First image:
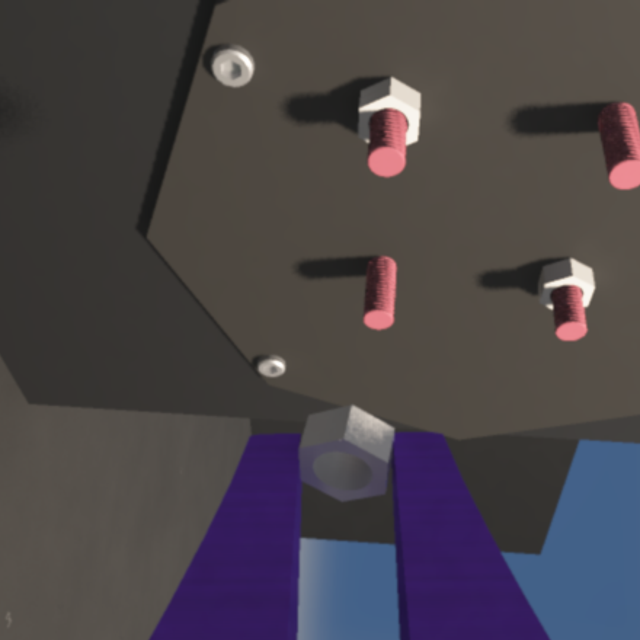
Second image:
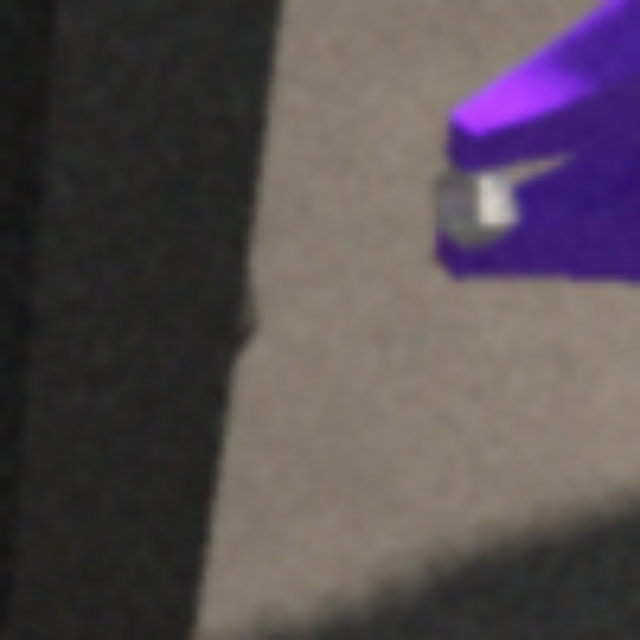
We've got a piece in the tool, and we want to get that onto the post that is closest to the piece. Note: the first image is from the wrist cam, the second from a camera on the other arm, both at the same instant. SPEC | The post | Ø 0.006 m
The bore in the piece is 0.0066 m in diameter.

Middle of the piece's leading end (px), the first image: (351, 435)
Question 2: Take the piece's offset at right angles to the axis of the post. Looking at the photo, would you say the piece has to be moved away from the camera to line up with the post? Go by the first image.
Yes
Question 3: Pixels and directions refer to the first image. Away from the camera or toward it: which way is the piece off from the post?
toward
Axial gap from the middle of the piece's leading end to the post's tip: 50.4 mm
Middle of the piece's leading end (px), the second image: (456, 201)
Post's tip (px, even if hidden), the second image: (117, 296)
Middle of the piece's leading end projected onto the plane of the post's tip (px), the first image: (375, 148)
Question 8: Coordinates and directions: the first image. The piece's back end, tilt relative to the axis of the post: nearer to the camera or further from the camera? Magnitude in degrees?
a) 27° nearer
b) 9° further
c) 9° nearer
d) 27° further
c
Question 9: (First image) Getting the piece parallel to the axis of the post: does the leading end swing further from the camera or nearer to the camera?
Nearer
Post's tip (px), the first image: (386, 162)
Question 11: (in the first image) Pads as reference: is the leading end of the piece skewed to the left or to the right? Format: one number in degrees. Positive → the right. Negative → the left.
11
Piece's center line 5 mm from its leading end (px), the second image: (488, 198)
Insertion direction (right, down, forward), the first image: [0.07, -0.80, 0.60]
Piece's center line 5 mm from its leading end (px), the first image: (342, 470)
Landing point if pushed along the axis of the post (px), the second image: (130, 321)
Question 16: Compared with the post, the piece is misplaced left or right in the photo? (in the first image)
Left
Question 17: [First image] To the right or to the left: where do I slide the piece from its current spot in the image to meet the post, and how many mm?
To the right, 1.8 mm
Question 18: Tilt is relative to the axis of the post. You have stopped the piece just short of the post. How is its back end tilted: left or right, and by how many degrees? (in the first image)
Left, 7°
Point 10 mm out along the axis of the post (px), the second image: (187, 271)
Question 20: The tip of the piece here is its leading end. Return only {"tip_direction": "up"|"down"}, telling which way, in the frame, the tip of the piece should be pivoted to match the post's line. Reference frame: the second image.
{"tip_direction": "down"}
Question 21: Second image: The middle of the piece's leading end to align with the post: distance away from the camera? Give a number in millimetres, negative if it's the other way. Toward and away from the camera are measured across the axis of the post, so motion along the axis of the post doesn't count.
0.8
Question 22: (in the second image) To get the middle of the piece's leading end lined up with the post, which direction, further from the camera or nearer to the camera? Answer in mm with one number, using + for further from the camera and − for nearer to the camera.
0.8
